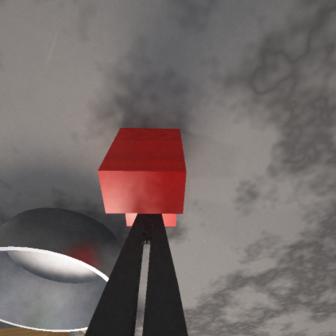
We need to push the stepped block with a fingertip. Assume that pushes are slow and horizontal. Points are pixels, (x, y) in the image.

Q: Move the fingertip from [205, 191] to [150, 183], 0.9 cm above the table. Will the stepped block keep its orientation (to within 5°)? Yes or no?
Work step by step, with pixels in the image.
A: In the image, it goes mostly left.
The center of mass is at [149, 177]. Projected to the push's height, it's at [150, 169].
The push's line passes below the center of mass.
Pushing left, below the center of mass, turns it clockwise.
Answer: No
